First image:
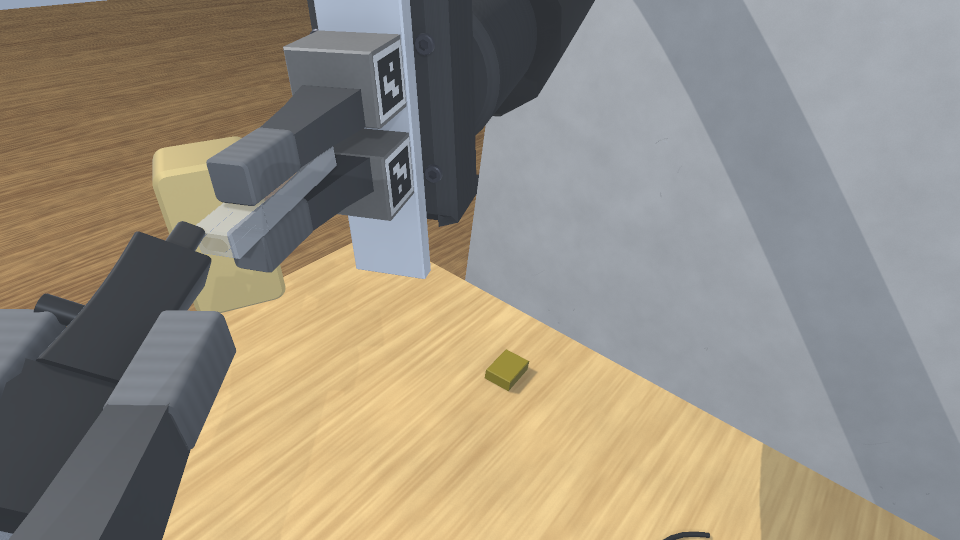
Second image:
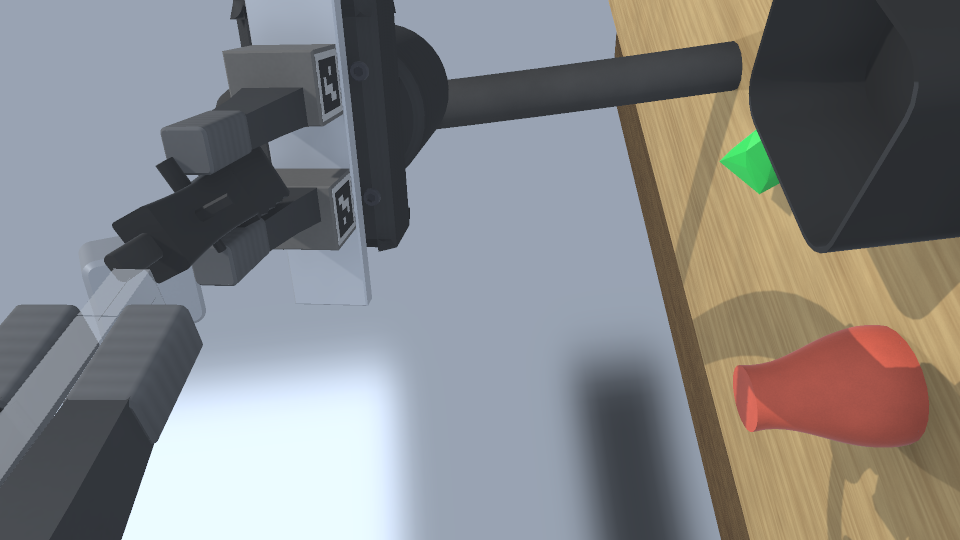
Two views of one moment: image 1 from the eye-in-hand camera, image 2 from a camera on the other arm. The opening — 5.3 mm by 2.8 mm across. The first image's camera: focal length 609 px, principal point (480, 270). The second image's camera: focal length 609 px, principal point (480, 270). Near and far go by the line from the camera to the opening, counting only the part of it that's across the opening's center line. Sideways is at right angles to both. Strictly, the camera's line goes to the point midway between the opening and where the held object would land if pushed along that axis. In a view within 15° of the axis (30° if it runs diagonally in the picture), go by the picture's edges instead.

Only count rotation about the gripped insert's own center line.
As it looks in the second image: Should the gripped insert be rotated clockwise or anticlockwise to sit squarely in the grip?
Clockwise
